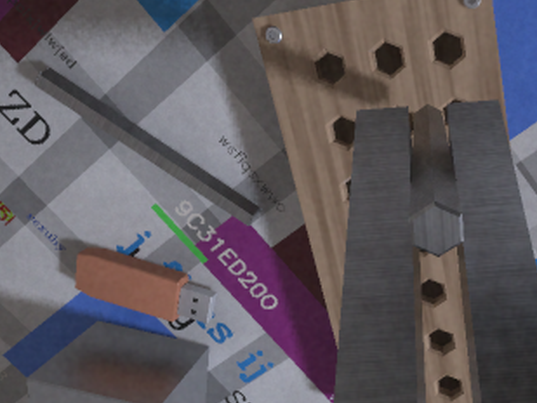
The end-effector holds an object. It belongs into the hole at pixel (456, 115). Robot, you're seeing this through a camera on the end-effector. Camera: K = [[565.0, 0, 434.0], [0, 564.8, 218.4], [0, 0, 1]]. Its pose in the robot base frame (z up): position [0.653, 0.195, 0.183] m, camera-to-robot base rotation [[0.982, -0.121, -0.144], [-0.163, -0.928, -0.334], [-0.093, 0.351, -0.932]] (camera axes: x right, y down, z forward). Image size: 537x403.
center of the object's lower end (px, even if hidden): (428, 119)
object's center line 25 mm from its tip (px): (430, 140)
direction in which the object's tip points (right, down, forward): [-0.02, -0.36, 0.93]

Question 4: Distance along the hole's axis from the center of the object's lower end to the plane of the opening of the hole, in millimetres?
Hard to tell when looking along the axis: about 0 to 14 mm. A look from the side would help.
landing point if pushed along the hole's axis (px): (432, 112)

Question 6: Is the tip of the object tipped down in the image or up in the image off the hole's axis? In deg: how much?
0.4° up

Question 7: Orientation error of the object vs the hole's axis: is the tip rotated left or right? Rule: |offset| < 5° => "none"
left

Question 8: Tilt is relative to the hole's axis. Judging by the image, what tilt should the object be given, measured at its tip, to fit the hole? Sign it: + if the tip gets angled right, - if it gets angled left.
6.7°

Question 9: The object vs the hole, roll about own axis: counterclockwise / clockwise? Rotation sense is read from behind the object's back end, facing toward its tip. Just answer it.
clockwise

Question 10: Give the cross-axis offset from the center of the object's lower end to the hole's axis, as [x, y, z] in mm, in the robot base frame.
[7.0, -2.0, 0.0]

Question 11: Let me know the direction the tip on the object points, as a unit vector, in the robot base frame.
[-0.11, 0.03, -0.99]
